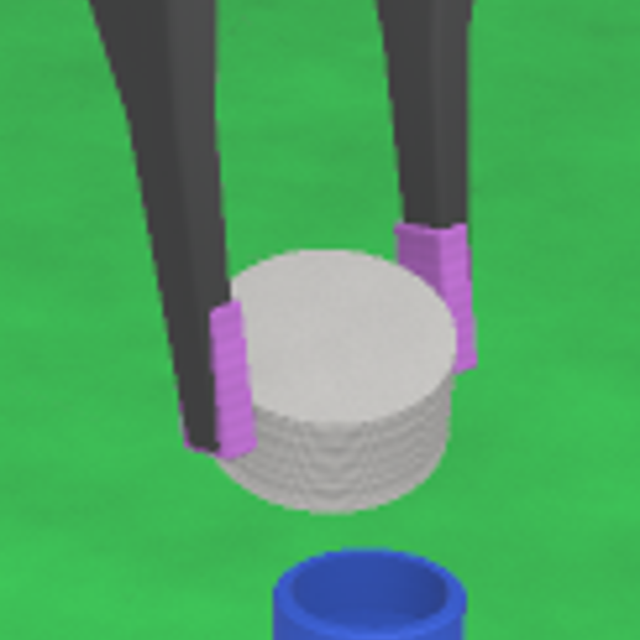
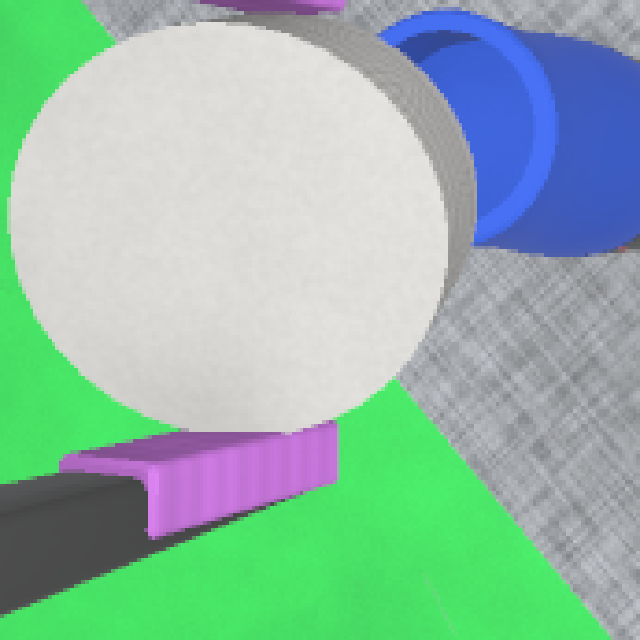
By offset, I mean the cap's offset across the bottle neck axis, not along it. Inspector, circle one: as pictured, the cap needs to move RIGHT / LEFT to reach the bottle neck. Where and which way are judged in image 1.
Right
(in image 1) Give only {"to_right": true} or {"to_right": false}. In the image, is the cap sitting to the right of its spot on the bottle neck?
{"to_right": false}
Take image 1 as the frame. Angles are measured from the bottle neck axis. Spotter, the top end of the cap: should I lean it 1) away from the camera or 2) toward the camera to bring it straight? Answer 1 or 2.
1
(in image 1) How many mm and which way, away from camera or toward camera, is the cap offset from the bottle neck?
4.8 mm toward the camera.
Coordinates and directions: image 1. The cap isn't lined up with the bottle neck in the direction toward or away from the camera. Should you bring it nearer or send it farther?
Farther
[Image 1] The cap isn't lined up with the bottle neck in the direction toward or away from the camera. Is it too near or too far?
Too near
